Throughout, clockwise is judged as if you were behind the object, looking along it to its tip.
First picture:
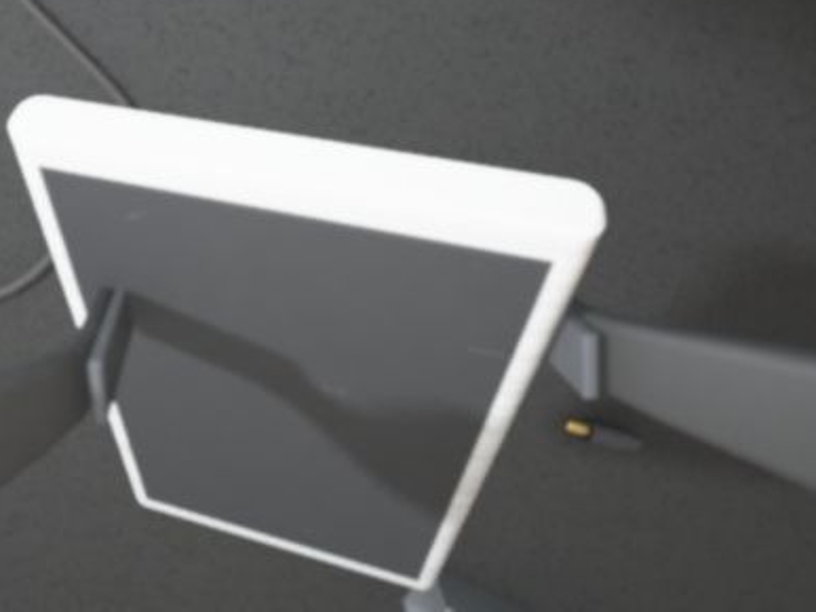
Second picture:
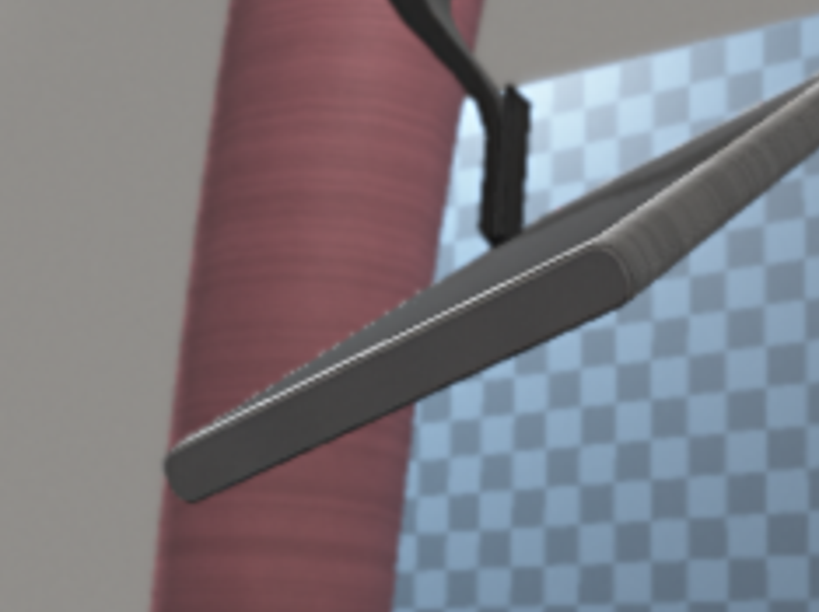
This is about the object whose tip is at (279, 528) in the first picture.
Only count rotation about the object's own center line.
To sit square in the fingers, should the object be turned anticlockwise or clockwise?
Anticlockwise
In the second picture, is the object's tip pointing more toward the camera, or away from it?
Toward
